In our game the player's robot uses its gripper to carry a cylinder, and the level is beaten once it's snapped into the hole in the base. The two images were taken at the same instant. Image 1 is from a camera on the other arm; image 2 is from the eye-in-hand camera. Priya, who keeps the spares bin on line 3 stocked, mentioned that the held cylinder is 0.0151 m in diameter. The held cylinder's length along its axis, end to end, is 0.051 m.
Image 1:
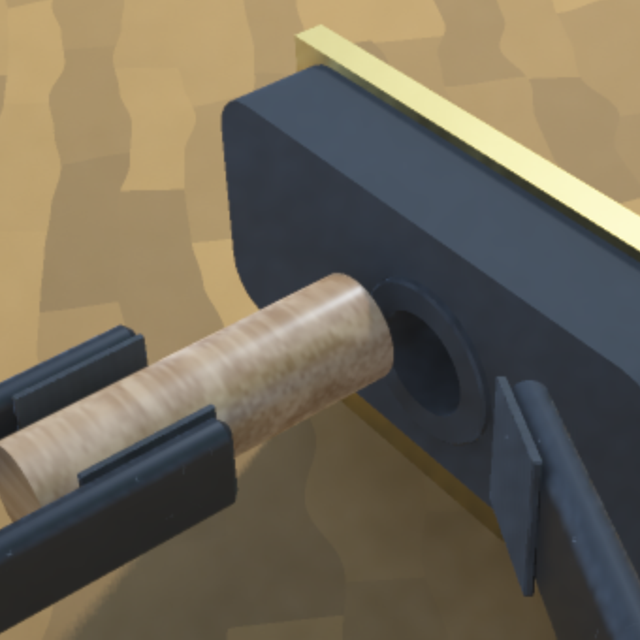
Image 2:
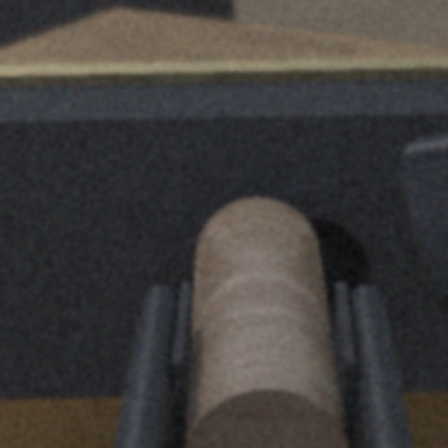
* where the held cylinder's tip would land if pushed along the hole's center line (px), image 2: [257, 238]
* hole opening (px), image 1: [421, 363]
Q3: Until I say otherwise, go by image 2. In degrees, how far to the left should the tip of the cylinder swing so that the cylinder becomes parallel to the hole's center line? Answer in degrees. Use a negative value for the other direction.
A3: -1.0
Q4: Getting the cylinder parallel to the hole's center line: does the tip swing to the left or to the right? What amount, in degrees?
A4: 1.0° right
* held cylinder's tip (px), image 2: [257, 255]
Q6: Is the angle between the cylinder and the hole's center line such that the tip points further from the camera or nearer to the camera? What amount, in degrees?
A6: 0.8° further
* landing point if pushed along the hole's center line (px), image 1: [388, 308]
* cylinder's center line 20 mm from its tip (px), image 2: [260, 322]
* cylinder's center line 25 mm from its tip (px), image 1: [200, 407]
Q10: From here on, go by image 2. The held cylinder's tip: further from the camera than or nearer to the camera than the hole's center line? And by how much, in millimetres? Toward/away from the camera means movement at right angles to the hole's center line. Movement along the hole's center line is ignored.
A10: 5.3 mm nearer
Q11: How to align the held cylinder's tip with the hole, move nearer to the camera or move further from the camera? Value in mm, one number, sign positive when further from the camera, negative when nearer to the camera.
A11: +5.3
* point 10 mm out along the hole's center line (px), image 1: [362, 396]
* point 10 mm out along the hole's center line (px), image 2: [313, 307]
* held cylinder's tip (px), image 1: [356, 325]
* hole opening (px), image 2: [311, 274]
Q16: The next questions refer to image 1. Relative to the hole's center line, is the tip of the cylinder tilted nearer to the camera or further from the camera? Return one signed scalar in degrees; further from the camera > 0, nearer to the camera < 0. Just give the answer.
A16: +1.3
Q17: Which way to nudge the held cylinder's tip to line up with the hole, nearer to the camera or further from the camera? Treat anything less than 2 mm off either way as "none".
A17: none
